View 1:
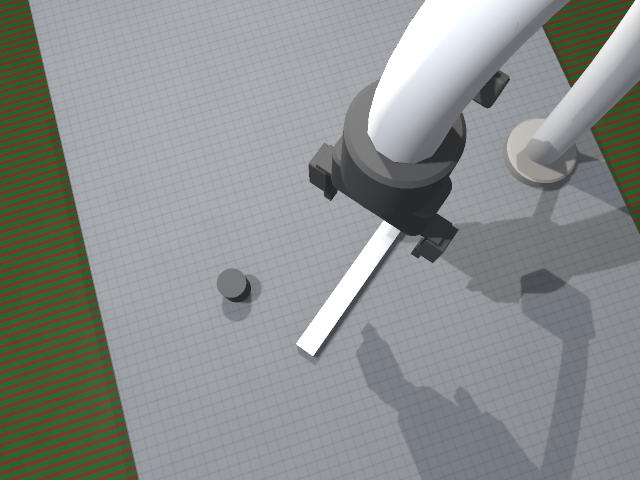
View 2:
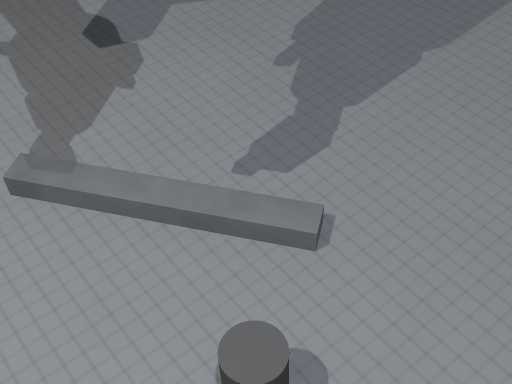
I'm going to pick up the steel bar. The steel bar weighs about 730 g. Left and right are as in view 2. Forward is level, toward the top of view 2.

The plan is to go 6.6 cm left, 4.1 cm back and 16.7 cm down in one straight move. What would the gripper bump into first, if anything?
Nothing
